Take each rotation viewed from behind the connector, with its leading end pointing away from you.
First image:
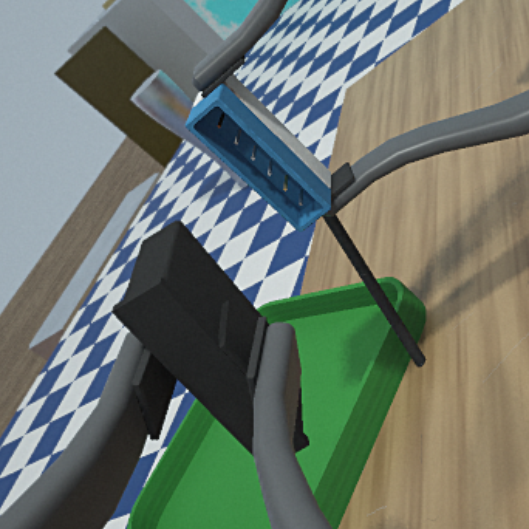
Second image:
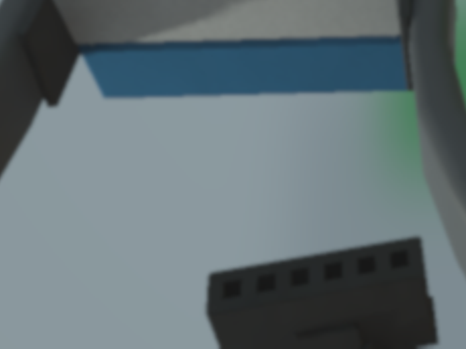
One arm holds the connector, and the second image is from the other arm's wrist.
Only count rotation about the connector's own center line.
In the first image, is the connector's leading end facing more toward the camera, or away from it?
Away
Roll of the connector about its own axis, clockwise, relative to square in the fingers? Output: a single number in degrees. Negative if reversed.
-27
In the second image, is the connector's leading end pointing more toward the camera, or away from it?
Toward
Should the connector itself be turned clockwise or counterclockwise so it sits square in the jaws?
Clockwise
